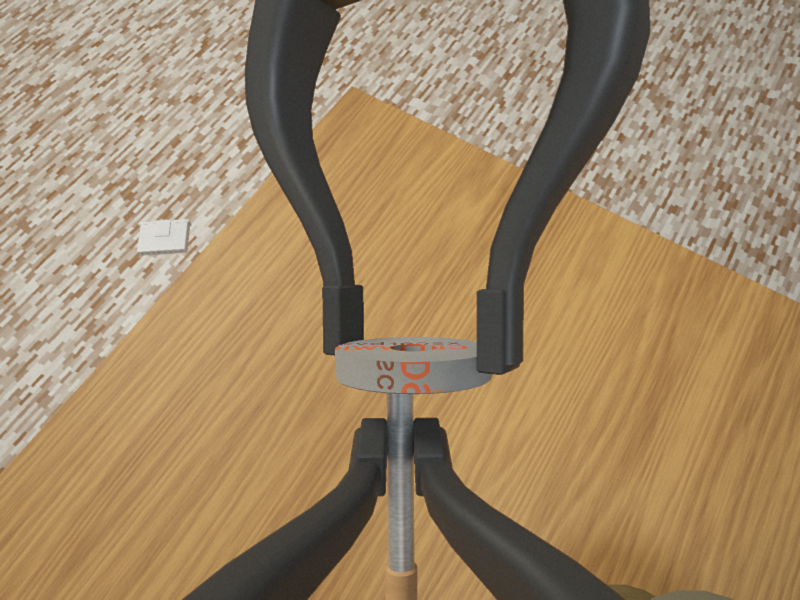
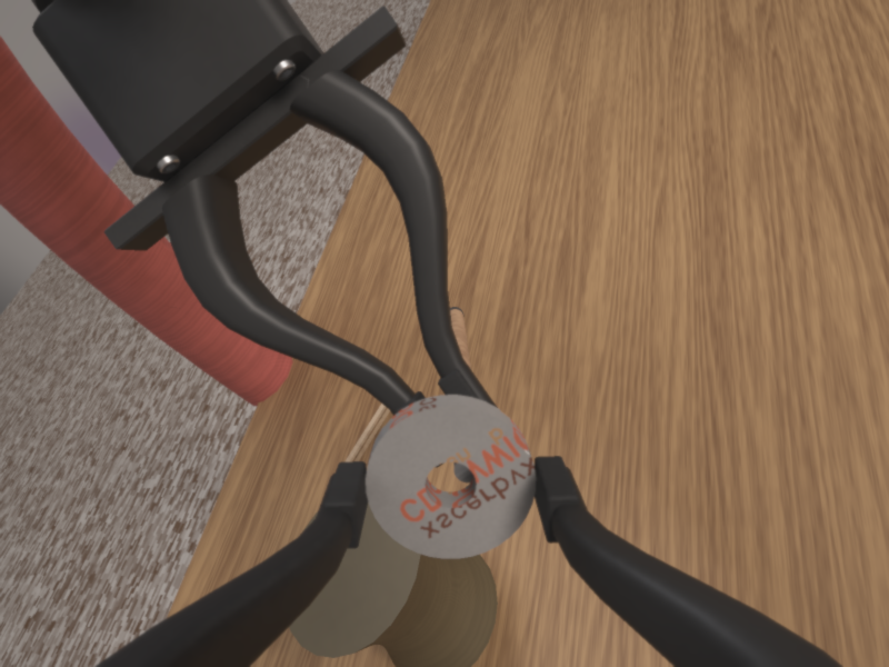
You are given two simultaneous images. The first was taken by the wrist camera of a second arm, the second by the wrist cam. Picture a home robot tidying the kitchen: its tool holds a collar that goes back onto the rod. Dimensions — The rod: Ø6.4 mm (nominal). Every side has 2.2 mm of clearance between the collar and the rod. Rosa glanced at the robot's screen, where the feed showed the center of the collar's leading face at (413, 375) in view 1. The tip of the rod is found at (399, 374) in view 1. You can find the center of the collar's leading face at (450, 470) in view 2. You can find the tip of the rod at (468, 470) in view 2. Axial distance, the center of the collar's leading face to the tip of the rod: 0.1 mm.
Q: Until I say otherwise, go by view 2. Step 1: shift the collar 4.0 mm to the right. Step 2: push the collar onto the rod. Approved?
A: Yes. It's already straight, so go ahead.
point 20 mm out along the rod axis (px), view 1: (399, 290)
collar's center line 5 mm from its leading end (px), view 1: (413, 354)
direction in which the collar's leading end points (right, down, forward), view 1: [0.01, 1.00, 0.07]
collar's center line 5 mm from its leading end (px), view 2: (450, 481)
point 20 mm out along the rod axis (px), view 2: (472, 520)
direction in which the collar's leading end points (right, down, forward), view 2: [0.00, -0.27, 0.96]
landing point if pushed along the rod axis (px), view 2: (450, 469)
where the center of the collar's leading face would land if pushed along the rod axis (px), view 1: (413, 376)

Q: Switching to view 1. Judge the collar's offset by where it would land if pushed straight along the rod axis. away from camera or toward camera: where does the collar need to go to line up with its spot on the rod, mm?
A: away from camera, 2.3 mm

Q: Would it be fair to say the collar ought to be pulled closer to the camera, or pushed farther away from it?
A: pushed
